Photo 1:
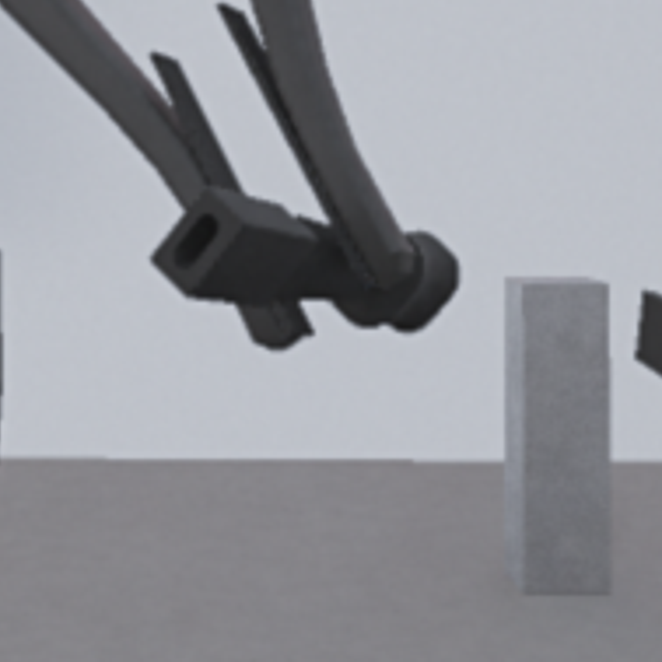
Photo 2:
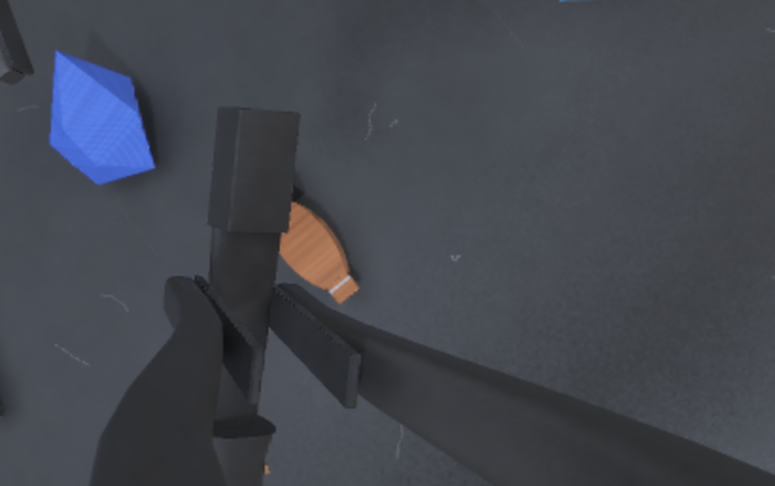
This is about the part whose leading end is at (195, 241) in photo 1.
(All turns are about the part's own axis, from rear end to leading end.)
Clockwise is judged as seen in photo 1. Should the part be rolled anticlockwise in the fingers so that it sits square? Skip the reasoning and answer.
No
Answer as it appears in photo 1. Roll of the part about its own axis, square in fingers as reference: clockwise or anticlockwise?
Anticlockwise
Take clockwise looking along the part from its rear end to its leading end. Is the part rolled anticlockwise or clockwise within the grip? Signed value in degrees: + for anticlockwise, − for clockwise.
-18
